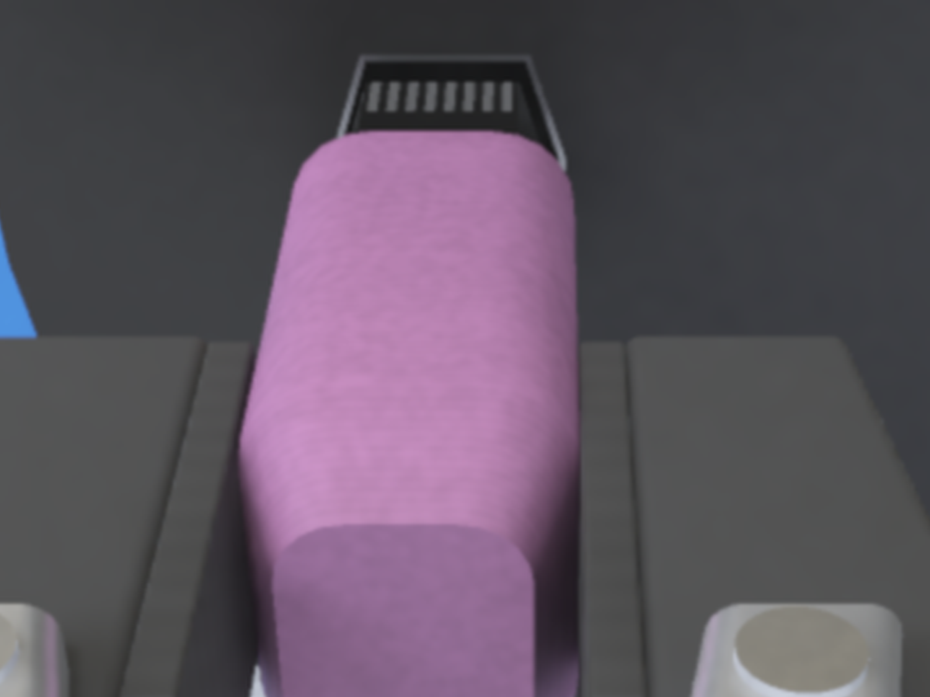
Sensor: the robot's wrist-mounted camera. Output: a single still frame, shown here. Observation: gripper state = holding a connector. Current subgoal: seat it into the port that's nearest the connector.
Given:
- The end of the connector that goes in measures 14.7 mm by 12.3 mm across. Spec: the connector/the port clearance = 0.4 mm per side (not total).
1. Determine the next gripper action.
It's lined up and straight, so slide it straight in.
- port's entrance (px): (448, 182)
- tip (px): (445, 196)
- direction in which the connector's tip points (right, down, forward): [0.00, -0.56, 0.83]
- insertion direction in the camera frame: [0.00, -0.56, 0.83]
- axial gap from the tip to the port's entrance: 1.8 mm
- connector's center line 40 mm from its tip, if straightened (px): (405, 637)
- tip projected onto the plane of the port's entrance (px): (447, 182)
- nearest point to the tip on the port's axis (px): (447, 196)
